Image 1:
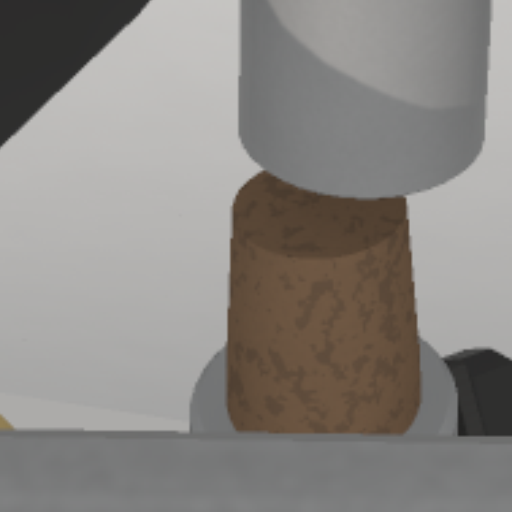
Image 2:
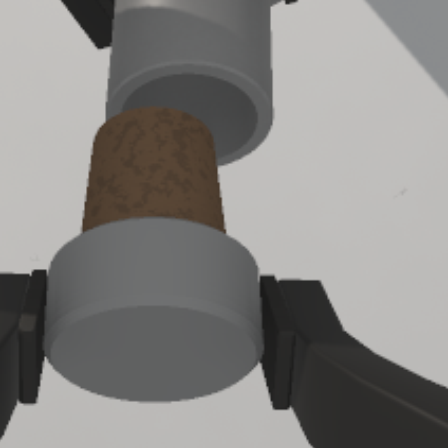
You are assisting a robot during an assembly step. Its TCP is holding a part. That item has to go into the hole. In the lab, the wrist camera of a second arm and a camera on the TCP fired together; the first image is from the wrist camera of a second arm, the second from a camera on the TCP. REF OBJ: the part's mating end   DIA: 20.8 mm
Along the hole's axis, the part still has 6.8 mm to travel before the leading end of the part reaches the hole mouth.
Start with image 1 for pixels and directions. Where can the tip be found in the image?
(319, 204)

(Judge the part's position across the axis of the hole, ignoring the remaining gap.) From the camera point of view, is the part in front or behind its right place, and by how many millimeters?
In front, 4 mm

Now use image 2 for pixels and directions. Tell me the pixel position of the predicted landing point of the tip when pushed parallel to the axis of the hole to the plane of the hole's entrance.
(155, 113)

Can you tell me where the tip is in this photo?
(153, 147)

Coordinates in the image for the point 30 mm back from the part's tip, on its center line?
(153, 320)

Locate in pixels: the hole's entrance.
(188, 120)

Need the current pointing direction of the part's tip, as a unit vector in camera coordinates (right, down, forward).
[0.02, -0.83, 0.56]

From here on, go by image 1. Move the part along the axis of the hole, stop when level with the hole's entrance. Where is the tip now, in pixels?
(321, 146)

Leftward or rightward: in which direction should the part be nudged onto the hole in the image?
Rightward

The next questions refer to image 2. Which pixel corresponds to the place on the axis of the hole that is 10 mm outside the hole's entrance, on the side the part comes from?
(187, 171)

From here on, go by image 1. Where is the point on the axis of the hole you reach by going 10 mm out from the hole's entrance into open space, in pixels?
(358, 213)

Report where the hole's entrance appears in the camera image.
(361, 129)

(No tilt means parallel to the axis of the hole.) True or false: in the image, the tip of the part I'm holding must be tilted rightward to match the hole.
True

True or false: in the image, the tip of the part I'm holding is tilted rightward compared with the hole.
False

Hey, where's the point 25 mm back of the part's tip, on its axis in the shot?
(324, 410)

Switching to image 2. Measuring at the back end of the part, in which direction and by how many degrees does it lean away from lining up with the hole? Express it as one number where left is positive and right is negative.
-2°

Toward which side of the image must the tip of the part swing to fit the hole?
Right
